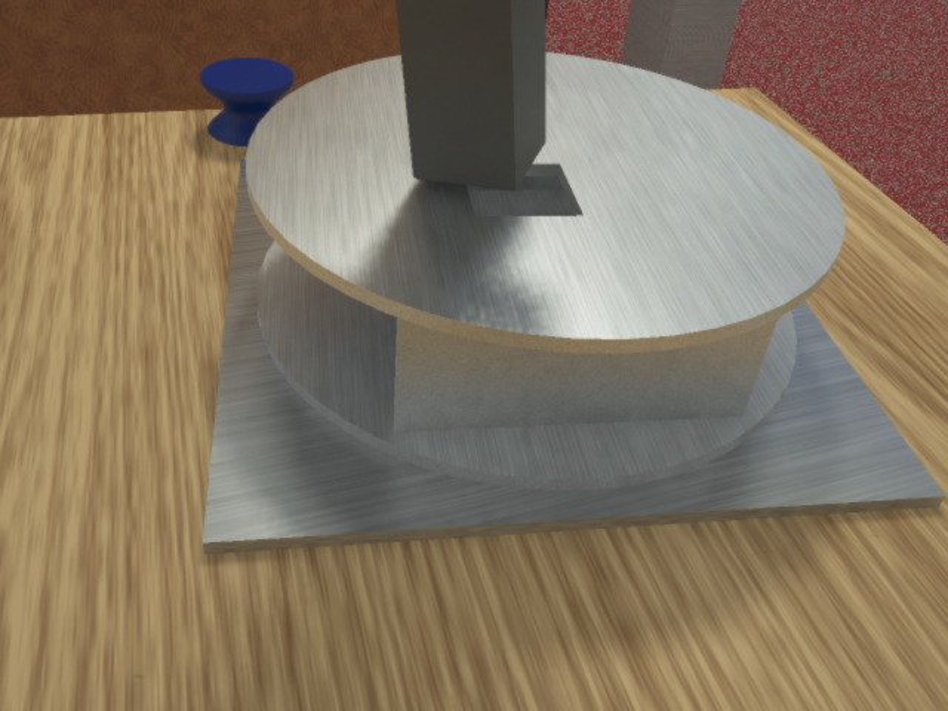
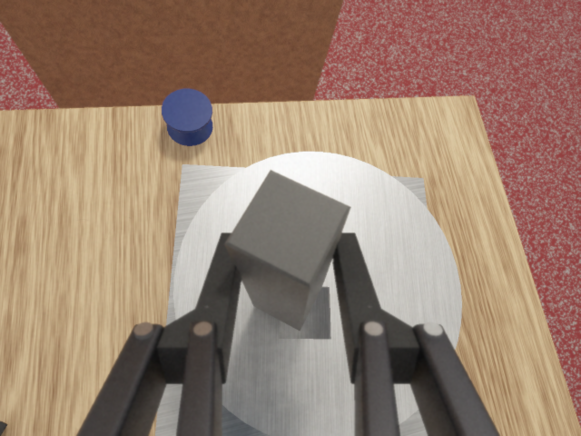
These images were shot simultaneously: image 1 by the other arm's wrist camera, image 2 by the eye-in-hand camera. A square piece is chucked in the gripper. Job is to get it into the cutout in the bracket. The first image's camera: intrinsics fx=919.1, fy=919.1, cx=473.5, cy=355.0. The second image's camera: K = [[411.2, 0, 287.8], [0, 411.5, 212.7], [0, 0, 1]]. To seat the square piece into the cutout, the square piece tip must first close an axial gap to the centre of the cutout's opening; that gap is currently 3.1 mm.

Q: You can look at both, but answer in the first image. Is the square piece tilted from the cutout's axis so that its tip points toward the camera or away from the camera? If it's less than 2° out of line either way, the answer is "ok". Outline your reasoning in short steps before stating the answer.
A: If it were straight, the square piece would be seen about 63° from end-on
It's seen about 64° from end-on
Its back end leans 64 - 63 = 1° away from the camera, so its tip points toward the camera
Answer: ok
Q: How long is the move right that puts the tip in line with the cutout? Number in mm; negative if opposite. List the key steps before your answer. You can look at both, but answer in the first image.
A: Tip at (481, 162), cutout at (520, 188)
Gap along the axis ≈ 3.1 mm
Pushed straight in, it lands at (480, 173)
Its miss has a component of 41.3 px left
Scale that way ≈ 4.0 px/mm
Offset = 41.3 / 4.0 = 10.3 mm
Answer: 10.3
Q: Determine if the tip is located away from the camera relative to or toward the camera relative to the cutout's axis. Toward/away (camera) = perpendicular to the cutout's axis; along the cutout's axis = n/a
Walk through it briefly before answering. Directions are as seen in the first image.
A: Tip at (481, 162), cutout at (520, 188)
Gap along the axis ≈ 3.1 mm
Pushed straight in, it lands at (480, 173)
Its miss has a component of 10.6 px away from the camera
Scale that way ≈ 1.91 px/mm
Offset = 10.6 / 1.91 = 5.5 mm
Answer: Away
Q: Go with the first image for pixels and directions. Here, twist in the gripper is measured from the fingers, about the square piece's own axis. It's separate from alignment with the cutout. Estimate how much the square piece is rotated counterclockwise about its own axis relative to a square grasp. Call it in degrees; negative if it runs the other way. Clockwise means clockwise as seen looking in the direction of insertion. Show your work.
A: Across its tip, its midline runs from (435, 157) to (528, 167)
Square in the fingers, that would run from (432, 168) to (529, 157)
So it's rolled about 28° clockwise
Answer: -28
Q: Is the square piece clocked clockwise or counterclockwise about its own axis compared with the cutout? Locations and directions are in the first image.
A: Clockwise
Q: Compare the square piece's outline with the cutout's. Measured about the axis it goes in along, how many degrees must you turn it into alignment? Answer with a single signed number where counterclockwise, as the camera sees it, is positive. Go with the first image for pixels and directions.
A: +28 degrees
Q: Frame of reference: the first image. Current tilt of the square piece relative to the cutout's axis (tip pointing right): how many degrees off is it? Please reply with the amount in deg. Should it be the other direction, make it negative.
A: 7
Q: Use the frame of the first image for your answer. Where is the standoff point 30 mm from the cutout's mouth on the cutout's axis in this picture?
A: (534, 71)
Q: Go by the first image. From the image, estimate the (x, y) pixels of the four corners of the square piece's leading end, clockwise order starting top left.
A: (452, 137), (541, 146), (513, 190), (417, 179)
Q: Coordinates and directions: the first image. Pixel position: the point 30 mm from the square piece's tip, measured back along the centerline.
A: (475, 43)
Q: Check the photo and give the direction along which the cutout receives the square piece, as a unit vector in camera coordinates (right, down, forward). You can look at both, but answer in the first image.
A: [-0.08, 0.78, 0.63]
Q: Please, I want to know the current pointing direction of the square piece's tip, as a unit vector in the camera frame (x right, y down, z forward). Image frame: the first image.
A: [0.05, 0.79, 0.61]
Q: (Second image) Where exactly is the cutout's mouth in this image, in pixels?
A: (305, 312)
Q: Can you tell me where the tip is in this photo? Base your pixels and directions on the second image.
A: (288, 295)
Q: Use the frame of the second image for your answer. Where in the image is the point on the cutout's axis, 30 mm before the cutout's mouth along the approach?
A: (316, 304)
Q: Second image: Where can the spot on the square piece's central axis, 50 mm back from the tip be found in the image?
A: (288, 271)
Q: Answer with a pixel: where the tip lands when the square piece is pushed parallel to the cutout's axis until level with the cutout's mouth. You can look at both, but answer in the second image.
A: (287, 296)
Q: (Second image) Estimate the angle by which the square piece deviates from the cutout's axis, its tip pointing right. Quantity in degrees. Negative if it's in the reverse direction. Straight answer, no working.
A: 7
